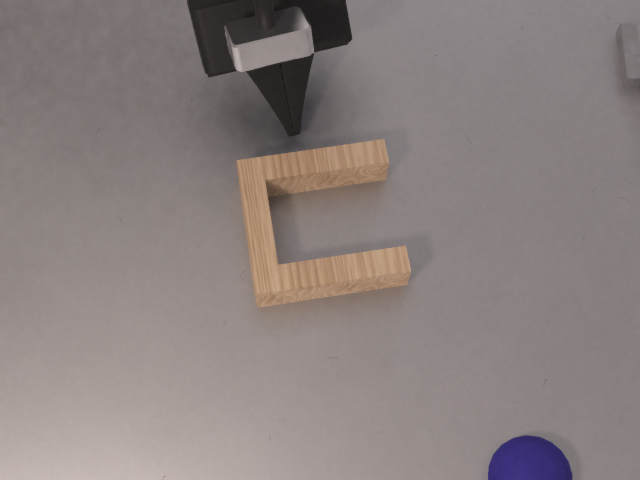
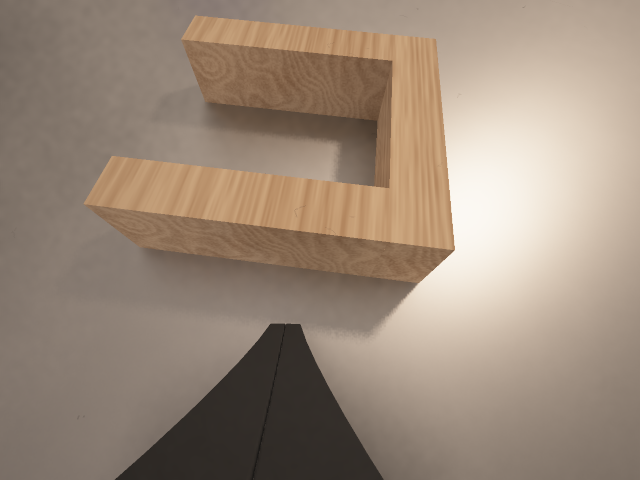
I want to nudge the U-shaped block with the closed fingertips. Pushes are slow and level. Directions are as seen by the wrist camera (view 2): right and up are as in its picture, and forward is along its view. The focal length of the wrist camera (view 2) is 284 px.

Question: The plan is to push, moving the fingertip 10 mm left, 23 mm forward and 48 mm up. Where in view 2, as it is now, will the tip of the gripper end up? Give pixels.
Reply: [270, 204]

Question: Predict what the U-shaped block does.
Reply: It slides, and turns clockwise by about 10° (seen from above).
